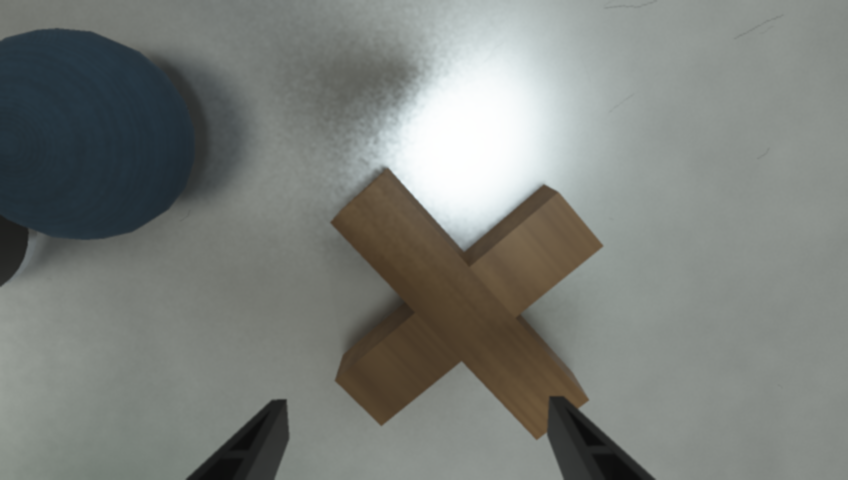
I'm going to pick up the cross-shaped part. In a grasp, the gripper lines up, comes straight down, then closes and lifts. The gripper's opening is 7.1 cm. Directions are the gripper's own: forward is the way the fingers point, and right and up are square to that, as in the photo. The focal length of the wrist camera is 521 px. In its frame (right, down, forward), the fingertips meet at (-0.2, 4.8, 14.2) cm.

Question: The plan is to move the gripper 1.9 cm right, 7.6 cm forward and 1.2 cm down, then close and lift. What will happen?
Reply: A finger hits the cross-shaped part on the way in.

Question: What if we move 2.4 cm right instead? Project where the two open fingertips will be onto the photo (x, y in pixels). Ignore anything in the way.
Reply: (377, 417) and (636, 414)

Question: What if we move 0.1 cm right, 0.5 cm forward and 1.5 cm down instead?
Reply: (300, 455) and (544, 452)

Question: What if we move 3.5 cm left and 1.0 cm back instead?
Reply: (139, 443) and (420, 440)

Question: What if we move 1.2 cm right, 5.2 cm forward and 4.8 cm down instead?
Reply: (360, 453) and (541, 451)

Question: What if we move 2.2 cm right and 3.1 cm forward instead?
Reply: (376, 365) and (590, 363)

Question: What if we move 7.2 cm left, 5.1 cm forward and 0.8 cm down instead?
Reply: (126, 361) and (319, 359)

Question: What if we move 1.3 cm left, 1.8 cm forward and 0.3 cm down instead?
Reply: (258, 395) and (489, 392)
